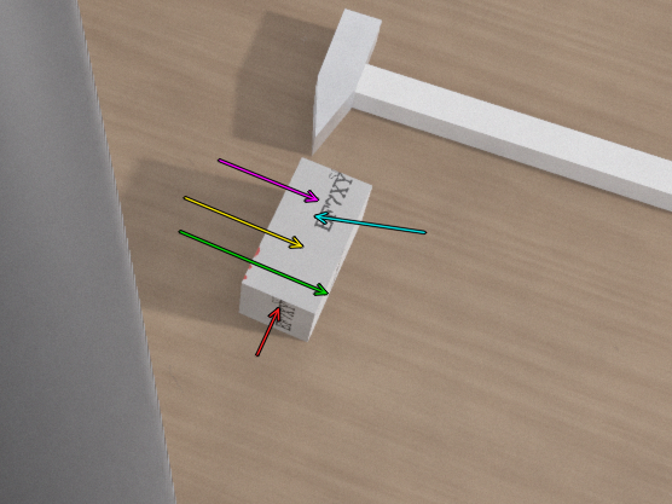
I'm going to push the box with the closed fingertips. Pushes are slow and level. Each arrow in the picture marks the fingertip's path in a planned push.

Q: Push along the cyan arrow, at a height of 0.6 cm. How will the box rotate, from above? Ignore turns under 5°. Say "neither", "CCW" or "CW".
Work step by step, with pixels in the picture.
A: The push goes from (424, 232) to (316, 216).
In the picture, it goes mostly left.
The center of mass is at (304, 249). Projected to the push's height, it's at (302, 260).
The push's line passes above the center of mass.
Pushing left, above the center of mass, turns it counterclockwise.
Answer: CCW
